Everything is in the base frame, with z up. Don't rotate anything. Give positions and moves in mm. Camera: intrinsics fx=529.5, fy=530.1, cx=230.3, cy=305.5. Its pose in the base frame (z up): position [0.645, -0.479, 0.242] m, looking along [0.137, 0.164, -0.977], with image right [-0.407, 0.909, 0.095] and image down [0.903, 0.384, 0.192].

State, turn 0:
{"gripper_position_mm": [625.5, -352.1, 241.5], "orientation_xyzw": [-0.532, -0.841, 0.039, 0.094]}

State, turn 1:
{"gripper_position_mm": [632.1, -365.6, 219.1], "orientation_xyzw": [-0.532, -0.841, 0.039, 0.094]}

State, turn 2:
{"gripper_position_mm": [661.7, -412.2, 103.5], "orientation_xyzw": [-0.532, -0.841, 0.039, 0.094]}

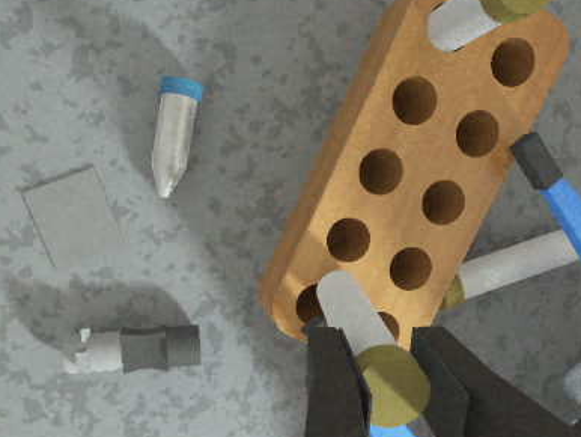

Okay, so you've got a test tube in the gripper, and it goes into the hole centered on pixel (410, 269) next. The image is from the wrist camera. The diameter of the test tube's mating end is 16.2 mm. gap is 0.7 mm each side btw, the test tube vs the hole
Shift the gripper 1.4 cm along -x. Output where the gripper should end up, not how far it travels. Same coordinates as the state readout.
[647.7, -412.2, 103.5]
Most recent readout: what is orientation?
[-0.532, -0.841, 0.039, 0.094]
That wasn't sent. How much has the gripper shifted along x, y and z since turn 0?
[36.2, -60.1, -138.0]
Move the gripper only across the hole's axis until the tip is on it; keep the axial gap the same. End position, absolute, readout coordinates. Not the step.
[642.4, -387.4, 103.5]
